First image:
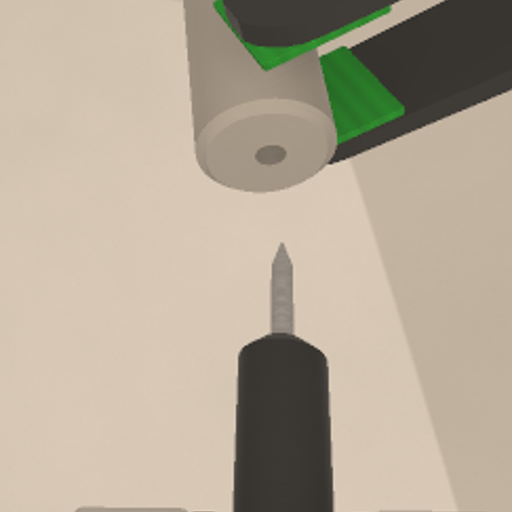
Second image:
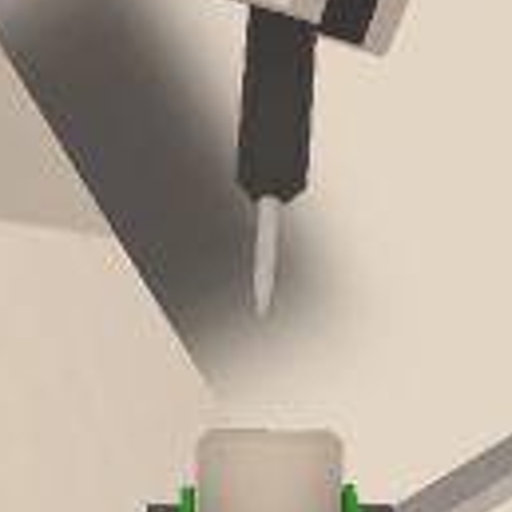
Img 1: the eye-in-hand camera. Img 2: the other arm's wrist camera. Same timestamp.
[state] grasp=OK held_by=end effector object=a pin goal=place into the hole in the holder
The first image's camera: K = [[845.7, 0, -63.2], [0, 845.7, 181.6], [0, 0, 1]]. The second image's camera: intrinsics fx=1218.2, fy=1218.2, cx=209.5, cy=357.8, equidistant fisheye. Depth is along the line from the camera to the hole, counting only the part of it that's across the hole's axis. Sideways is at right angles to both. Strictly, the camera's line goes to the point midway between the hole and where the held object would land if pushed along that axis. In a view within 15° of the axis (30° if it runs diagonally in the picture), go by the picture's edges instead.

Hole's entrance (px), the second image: [269, 430]
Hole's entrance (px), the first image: [270, 155]
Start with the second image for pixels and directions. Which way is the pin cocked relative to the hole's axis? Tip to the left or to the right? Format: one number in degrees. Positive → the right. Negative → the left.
-2.9
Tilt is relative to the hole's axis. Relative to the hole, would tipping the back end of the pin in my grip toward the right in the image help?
No
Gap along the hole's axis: 0.0133 m
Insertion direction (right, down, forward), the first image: [0.14, -0.74, 0.65]
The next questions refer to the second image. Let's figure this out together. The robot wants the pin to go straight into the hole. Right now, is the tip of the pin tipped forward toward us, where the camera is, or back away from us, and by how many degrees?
Forward toward us, 6.2 degrees.
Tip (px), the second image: [261, 316]
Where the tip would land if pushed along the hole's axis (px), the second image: [258, 430]
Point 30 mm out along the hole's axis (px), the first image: [303, 360]
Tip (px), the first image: [282, 243]
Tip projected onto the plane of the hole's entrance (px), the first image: [269, 162]
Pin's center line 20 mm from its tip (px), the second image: [272, 155]
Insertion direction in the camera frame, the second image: [-0.03, 1.00, -0.05]
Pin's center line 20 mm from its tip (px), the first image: [282, 391]
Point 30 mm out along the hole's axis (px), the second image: [275, 177]
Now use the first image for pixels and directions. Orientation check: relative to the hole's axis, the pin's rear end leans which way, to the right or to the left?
Left
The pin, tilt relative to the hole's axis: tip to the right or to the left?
Right
